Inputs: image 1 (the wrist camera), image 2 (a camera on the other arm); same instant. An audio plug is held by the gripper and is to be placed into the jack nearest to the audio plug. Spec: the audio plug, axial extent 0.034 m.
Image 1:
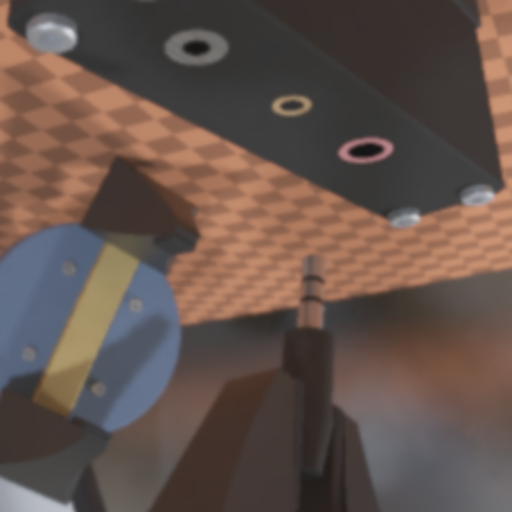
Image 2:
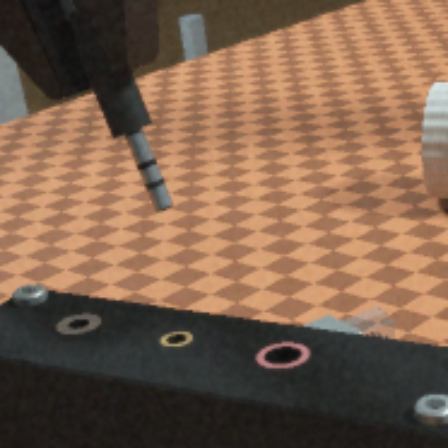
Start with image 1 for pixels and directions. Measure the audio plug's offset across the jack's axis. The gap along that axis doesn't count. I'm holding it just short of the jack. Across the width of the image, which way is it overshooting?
To the right.
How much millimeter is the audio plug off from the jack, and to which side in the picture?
1.7 mm to the right
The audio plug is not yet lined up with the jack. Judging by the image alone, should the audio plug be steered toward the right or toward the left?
Toward the left
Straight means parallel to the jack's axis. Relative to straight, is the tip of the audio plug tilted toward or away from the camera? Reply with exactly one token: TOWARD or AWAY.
AWAY
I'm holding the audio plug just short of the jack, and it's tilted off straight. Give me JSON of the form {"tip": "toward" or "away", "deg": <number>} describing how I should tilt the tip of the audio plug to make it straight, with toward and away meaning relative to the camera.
{"tip": "toward", "deg": 18}
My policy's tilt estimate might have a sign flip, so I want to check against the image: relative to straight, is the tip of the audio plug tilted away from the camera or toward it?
The tip is tilted away from the camera.
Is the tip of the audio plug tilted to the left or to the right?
The tip is tilted to the right.
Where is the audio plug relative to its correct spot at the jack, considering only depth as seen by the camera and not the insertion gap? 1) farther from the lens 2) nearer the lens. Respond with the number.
1
